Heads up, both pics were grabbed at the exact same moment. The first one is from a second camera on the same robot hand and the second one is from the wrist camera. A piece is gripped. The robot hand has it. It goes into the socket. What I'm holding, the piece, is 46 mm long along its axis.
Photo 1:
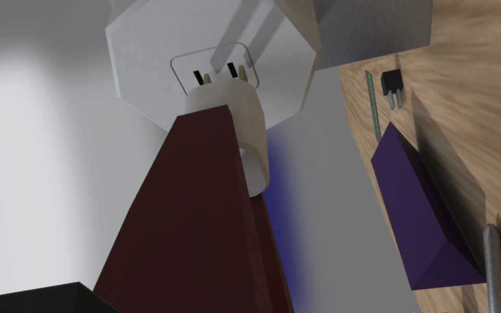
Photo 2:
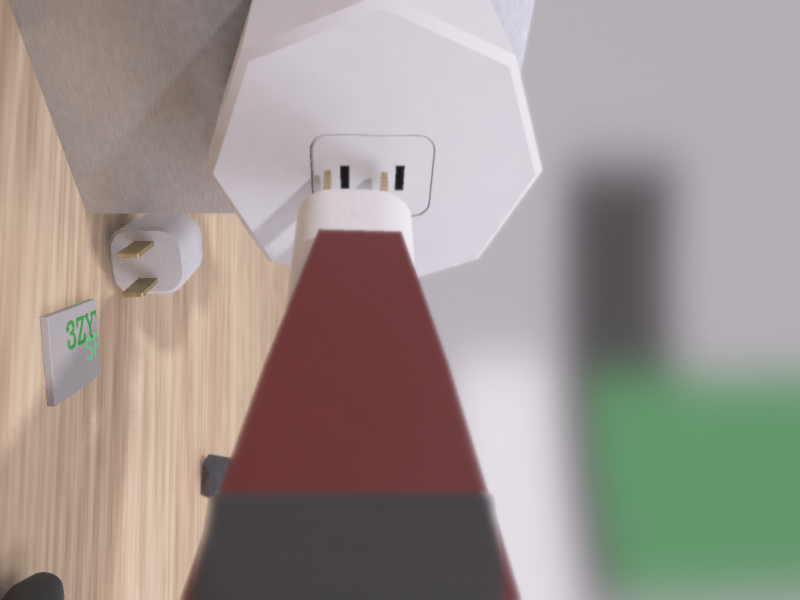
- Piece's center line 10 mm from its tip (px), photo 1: (225, 93)
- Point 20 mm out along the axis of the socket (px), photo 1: (213, 114)
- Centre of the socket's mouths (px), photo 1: (215, 74)
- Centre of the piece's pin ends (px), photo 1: (226, 75)
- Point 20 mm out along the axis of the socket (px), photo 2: (376, 232)
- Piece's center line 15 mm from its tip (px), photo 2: (354, 224)

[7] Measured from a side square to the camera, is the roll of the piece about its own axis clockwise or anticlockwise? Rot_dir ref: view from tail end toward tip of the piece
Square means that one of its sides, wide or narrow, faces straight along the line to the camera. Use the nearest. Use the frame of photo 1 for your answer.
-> Anticlockwise
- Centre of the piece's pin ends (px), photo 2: (356, 181)
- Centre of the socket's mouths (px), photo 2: (372, 178)

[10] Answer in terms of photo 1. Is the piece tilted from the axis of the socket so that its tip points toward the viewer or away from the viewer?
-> Away

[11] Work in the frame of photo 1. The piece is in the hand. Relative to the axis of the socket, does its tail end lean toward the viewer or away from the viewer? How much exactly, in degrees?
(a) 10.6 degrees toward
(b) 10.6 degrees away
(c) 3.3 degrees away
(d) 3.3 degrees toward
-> d
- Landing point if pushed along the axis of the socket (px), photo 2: (355, 176)

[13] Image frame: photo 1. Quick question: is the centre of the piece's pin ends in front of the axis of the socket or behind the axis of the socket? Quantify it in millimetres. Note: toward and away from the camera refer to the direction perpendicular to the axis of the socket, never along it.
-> In front, 1 mm

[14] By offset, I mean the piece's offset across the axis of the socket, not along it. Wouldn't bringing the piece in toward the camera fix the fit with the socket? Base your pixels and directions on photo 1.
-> No
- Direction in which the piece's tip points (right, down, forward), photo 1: [-0.03, -0.74, 0.67]
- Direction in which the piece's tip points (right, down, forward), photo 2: [-0.03, -0.74, 0.67]
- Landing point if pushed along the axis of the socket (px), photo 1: (226, 72)

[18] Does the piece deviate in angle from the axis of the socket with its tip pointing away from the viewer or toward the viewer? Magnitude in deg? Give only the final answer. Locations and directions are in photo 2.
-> Toward, 2.5 degrees

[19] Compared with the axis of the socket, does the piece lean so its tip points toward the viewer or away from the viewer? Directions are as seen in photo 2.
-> Toward
